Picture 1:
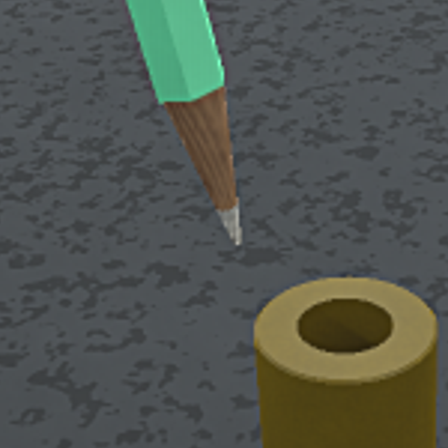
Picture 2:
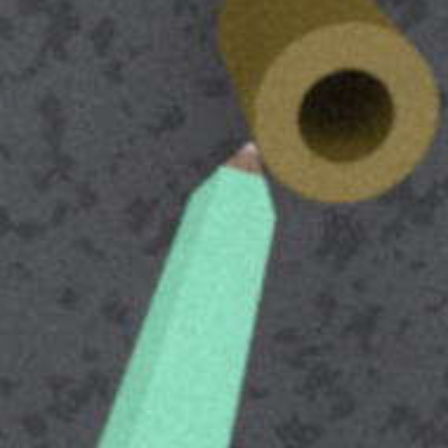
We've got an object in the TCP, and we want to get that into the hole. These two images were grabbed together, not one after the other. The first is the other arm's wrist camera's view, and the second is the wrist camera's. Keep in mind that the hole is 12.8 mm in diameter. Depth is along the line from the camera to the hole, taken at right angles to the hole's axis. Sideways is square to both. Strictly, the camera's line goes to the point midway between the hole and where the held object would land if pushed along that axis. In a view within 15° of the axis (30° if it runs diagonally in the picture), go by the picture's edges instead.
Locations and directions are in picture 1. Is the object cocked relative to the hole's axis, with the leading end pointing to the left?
No
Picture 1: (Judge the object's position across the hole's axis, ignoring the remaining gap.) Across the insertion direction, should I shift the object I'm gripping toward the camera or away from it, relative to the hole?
I should shift it toward the camera.
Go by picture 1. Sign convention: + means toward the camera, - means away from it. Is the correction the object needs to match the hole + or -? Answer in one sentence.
The correction is +.
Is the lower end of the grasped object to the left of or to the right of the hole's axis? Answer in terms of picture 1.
Left
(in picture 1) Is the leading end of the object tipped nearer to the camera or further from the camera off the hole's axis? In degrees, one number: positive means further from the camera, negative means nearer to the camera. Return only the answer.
-3
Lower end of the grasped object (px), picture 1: [237, 242]
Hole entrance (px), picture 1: [344, 325]
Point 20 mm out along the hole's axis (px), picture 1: [341, 192]
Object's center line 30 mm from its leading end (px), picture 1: [173, 26]
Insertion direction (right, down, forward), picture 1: [0.08, 0.84, 0.53]
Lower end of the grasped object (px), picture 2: [250, 147]
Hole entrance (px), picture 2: [346, 116]
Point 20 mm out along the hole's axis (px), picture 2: [374, 164]
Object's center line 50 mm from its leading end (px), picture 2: [204, 305]
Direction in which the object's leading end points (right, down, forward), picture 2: [0.19, -0.43, 0.88]
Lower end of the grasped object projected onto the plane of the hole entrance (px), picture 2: [240, 120]
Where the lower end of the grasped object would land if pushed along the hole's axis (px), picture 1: [243, 317]
